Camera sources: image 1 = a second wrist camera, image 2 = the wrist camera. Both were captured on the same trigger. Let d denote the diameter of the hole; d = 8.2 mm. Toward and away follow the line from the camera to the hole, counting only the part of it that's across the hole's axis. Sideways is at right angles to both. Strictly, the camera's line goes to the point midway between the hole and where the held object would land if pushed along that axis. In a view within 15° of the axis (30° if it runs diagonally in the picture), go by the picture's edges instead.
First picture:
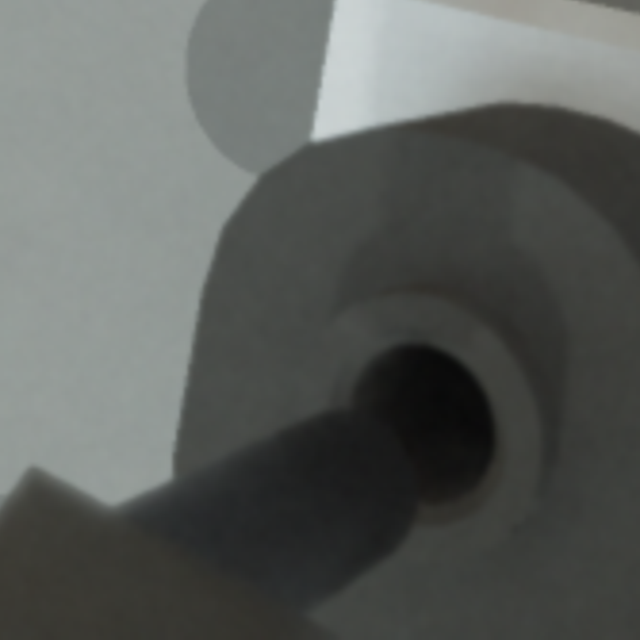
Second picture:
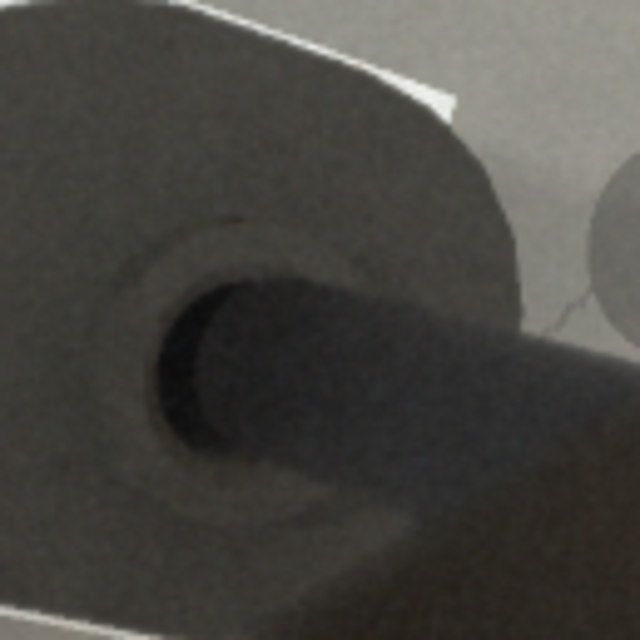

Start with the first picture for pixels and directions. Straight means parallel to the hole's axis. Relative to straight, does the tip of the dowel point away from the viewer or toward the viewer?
away

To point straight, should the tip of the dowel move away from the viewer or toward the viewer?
toward

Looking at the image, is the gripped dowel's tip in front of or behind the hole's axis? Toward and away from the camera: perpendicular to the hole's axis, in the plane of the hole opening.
Behind

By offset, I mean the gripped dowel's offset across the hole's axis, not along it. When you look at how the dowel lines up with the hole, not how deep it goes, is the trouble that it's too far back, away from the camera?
Yes
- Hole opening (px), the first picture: [416, 426]
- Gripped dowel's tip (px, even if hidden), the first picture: [351, 484]
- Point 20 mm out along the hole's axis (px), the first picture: [261, 519]
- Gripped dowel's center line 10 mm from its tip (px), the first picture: [275, 527]
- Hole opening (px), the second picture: [251, 375]
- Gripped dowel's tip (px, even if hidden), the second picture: [275, 364]
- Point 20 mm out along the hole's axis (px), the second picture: [465, 444]
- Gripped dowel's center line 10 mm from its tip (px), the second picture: [389, 403]
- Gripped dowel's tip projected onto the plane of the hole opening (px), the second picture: [218, 347]
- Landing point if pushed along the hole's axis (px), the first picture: [396, 456]

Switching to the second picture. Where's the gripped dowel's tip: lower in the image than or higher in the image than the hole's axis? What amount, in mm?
1 mm higher

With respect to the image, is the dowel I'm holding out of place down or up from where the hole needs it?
up

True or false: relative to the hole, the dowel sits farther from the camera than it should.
False

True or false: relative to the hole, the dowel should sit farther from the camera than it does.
True
